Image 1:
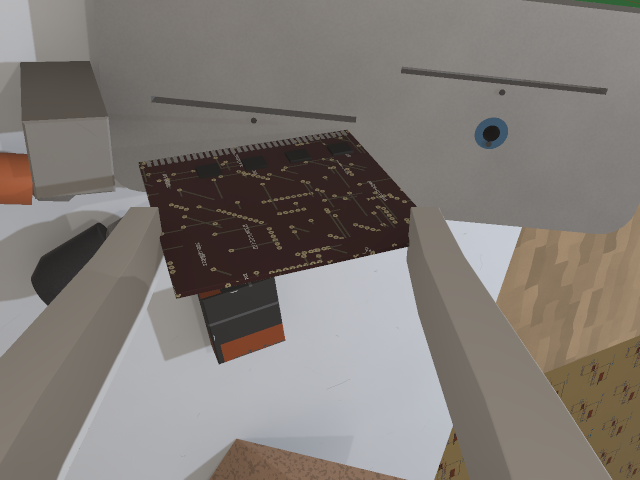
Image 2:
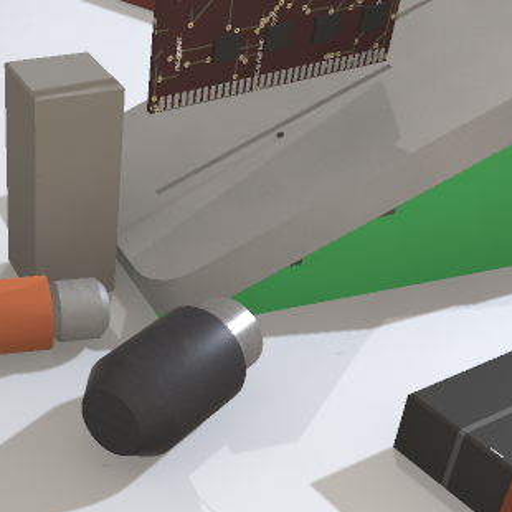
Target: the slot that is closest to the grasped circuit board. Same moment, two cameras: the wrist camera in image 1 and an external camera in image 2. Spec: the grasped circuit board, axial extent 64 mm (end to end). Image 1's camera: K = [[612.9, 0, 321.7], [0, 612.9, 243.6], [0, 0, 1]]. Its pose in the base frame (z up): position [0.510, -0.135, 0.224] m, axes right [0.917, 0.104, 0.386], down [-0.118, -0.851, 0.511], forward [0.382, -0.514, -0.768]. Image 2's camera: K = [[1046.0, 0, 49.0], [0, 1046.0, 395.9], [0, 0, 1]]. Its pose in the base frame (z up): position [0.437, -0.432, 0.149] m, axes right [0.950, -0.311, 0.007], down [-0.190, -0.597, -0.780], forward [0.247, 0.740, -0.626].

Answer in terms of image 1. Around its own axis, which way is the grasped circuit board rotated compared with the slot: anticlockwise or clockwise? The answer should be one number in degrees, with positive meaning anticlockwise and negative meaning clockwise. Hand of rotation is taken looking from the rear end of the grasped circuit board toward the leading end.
6

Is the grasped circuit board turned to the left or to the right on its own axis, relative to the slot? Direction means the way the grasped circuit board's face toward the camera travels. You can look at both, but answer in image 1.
left

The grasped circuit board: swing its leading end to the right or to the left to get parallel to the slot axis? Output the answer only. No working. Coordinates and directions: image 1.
right

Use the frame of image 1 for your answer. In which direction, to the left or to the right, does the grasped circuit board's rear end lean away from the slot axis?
right

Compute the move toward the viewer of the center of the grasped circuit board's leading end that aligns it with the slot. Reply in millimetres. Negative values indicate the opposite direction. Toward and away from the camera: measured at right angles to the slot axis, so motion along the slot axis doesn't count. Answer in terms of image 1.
7

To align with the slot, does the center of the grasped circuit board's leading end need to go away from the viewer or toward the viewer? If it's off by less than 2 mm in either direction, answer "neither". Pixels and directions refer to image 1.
toward
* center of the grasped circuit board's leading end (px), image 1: [248, 147]
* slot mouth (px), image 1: [254, 109]
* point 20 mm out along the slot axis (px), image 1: [248, 130]
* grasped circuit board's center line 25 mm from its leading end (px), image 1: [270, 185]
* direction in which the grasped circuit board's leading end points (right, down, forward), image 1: [-0.36, -0.57, 0.74]
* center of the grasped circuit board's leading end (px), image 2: [271, 85]
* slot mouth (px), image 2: [273, 129]
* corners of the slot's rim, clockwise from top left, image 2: [157, 189], [385, 65], [389, 68], [160, 193]
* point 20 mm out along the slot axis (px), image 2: [255, 63]
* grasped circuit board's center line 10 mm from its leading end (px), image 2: [277, 46]
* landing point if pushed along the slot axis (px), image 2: [285, 140]
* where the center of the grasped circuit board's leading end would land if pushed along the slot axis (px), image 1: [253, 128]

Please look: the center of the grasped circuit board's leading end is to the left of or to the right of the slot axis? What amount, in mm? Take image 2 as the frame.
2 mm right

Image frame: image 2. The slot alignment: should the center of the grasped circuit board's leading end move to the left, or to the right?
left
